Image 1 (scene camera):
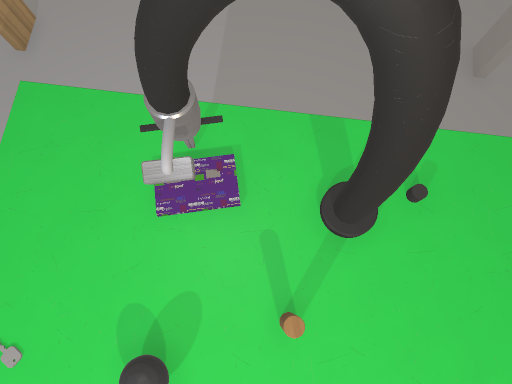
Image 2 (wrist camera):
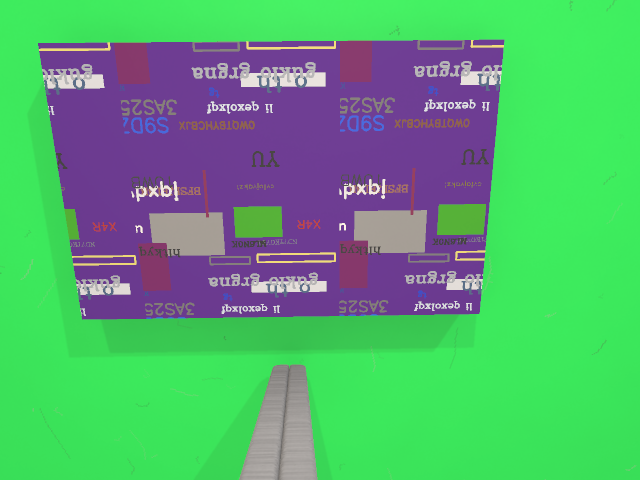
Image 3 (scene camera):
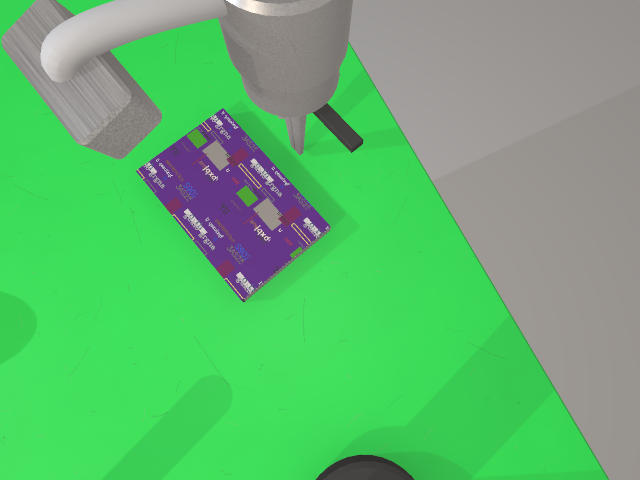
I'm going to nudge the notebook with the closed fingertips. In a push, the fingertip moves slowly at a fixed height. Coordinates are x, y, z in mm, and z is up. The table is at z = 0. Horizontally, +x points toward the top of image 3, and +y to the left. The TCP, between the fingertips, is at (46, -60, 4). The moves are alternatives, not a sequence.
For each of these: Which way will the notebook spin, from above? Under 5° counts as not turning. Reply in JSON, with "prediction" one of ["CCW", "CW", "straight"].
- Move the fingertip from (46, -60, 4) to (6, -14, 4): {"prediction": "straight"}
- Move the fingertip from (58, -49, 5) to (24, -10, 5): {"prediction": "CCW"}
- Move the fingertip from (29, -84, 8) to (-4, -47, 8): {"prediction": "CW"}
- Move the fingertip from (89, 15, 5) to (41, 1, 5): {"prediction": "straight"}
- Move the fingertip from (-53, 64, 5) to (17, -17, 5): {"prediction": "CW"}
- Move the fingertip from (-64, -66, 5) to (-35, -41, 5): {"prediction": "straight"}
